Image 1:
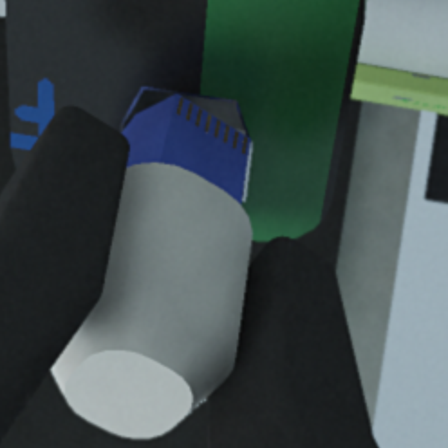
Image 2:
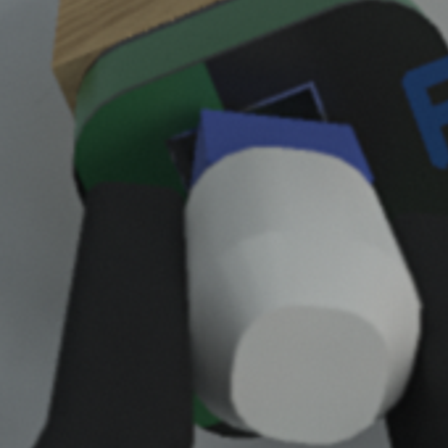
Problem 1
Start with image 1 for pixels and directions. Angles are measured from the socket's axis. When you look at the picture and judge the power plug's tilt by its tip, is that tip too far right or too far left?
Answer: The tip is too far left.

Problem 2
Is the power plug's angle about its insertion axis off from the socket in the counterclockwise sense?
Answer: No.

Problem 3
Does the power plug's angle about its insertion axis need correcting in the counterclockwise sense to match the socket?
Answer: Yes.
